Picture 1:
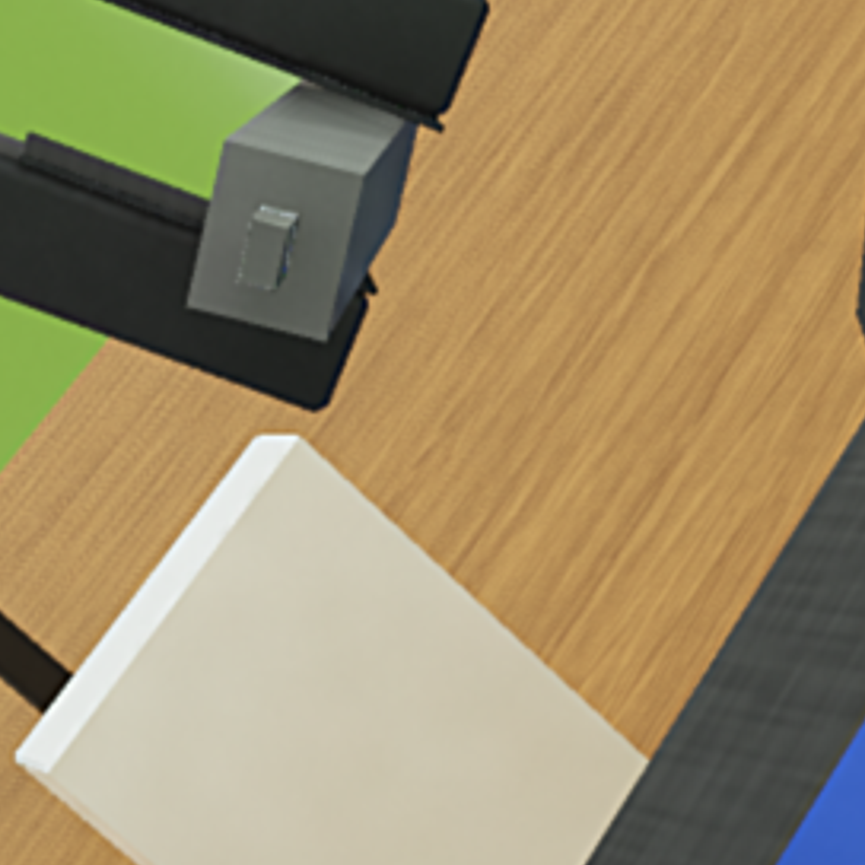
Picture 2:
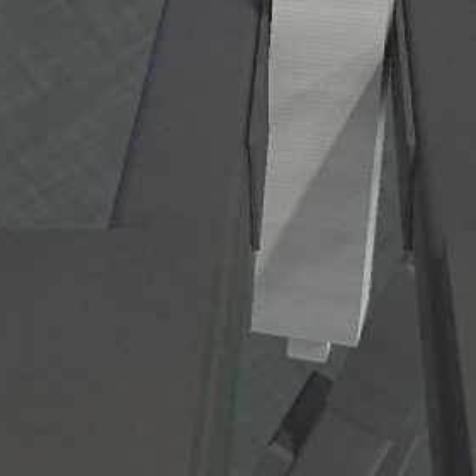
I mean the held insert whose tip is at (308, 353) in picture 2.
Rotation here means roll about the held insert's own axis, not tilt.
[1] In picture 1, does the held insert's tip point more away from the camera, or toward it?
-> toward
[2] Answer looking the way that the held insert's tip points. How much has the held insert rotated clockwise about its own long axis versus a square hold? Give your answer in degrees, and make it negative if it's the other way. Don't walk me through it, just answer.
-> 9
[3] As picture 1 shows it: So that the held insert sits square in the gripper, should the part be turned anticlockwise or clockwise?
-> clockwise
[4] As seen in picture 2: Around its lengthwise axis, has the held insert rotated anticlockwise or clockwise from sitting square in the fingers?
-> clockwise
